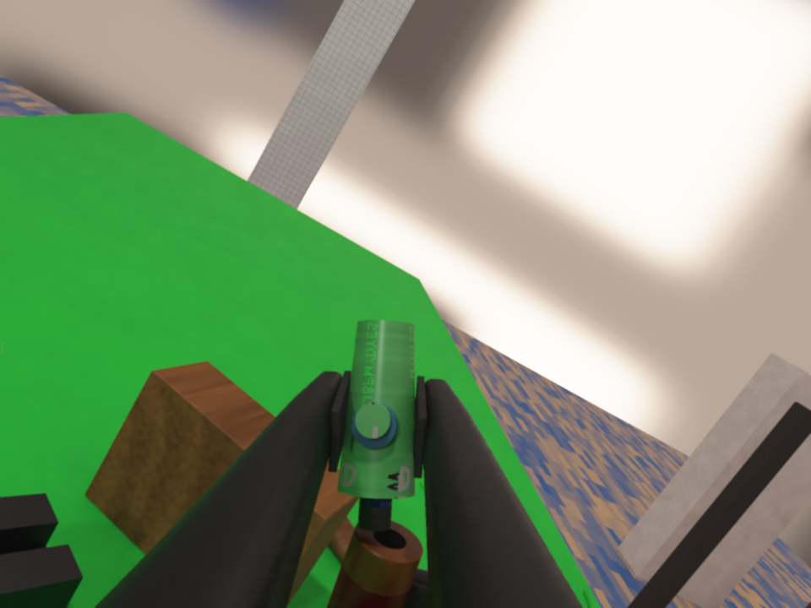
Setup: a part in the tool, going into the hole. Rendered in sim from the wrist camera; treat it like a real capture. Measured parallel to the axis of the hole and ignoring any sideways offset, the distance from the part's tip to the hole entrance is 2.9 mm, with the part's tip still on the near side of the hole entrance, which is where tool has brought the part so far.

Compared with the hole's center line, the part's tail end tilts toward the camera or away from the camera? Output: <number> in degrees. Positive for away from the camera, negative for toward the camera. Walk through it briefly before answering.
If it were straight, the part would be seen about 61° from end-on
It's seen about 78° from end-on
Its tail end leans 78 - 61 = 17° away from the camera, so its leading end points toward the camera
Answer: 17
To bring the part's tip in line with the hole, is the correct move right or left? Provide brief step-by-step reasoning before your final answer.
Leading end at (374, 527), hole at (389, 538)
Gap along the axis ≈ 2.9 mm
Pushed straight in, it lands at (370, 538)
Its miss has a component of 17.9 px left
Scale that way ≈ 4.2 px/mm
Offset = 17.9 / 4.2 = 4.3 mm
Answer: Right
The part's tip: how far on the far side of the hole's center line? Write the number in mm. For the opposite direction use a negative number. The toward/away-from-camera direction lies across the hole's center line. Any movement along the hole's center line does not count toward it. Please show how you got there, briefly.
Leading end at (374, 527), hole at (389, 538)
Gap along the axis ≈ 2.9 mm
Pushed straight in, it lands at (370, 538)
Its miss has a component of 7.5 px toward the camera
Scale that way ≈ 2.19 px/mm
Offset = 7.5 / 2.19 = 3.4 mm
Answer: -3.4
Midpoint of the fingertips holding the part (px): (382, 399)
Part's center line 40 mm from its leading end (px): (384, 357)
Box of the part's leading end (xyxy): [357, 524, 390, 531]
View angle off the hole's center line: 61°
